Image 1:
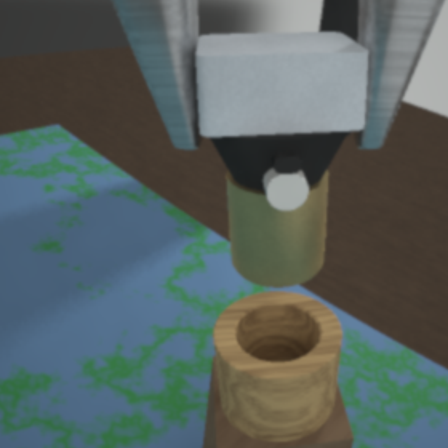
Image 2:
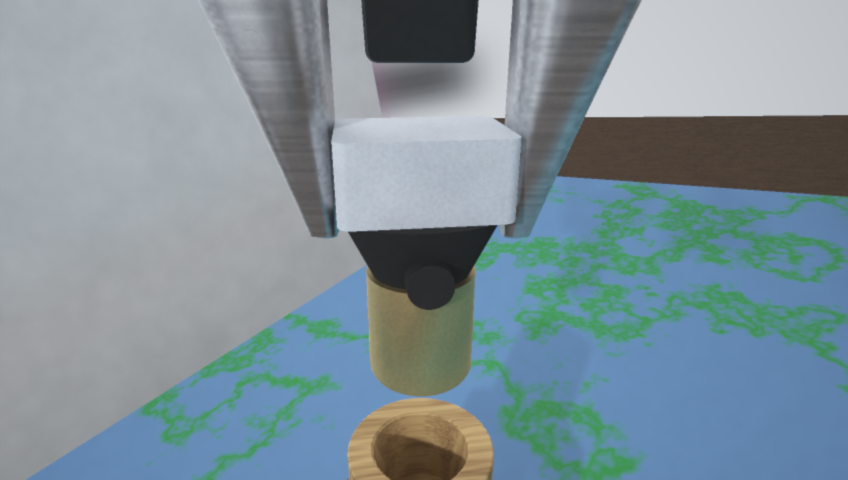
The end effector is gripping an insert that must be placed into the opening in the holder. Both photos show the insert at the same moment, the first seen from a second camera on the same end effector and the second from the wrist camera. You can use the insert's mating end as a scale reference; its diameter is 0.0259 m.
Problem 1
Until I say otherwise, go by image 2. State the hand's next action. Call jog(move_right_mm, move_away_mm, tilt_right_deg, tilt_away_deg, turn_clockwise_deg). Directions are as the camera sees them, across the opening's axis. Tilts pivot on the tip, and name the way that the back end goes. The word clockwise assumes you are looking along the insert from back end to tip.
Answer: jog(0.0, 0.0, 0, 0, 0)

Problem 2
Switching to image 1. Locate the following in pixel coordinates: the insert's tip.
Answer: x=277, y=260

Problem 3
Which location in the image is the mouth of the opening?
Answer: x=277, y=330

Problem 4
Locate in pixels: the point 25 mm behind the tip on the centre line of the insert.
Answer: x=277, y=181

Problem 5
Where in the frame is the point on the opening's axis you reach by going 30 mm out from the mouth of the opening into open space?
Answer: x=277, y=253

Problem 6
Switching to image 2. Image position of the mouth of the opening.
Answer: x=420, y=446

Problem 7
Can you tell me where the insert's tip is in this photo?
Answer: x=420, y=364

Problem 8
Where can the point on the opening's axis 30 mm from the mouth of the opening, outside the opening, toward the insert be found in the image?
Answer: x=420, y=356

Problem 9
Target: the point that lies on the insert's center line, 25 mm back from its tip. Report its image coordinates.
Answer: x=420, y=277

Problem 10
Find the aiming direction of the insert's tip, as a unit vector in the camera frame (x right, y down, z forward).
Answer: [0.00, 0.93, 0.37]

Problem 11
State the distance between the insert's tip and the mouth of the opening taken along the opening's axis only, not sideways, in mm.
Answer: 27.5

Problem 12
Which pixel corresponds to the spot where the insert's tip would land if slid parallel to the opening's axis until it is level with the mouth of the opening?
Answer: x=420, y=446

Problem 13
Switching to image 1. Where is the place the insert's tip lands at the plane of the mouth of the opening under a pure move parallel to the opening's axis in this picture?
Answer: x=277, y=330
